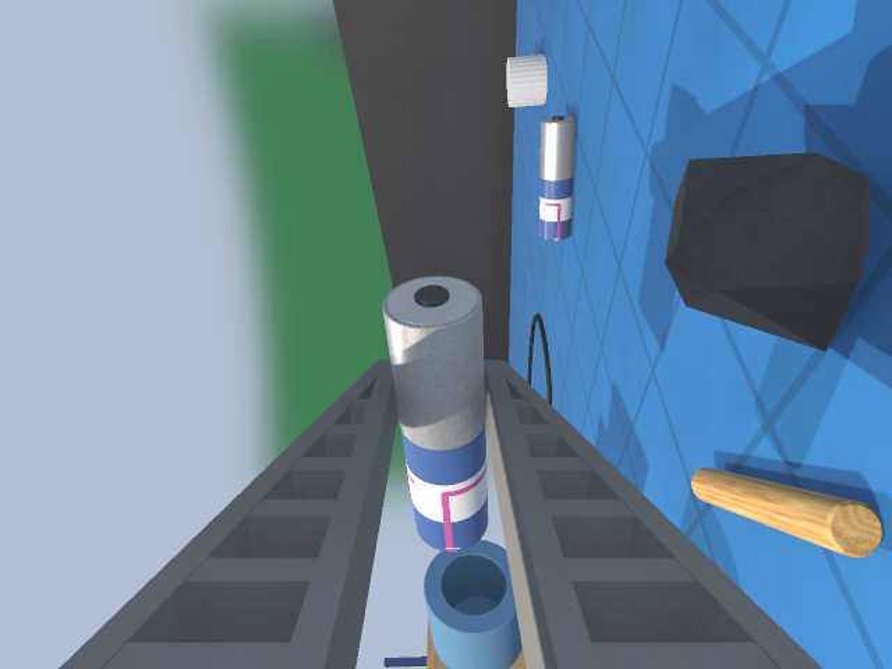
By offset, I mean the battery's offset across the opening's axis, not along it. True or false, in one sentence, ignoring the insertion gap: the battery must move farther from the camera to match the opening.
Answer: True, it must move farther from the camera.
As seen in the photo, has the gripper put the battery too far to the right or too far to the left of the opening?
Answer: It has put it too far to the left.
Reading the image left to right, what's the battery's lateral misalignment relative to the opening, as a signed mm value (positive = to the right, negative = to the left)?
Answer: -4.3 mm
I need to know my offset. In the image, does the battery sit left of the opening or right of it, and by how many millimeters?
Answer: Left of it, 4.3 mm
